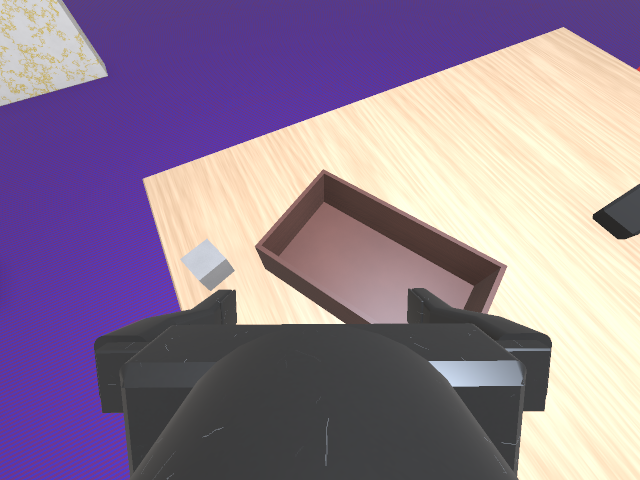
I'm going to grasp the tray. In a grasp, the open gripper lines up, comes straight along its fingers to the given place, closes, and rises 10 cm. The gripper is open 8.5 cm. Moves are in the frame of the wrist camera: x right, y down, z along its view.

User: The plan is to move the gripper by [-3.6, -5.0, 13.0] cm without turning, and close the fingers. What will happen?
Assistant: It's held firmly, and lifts cleanly.
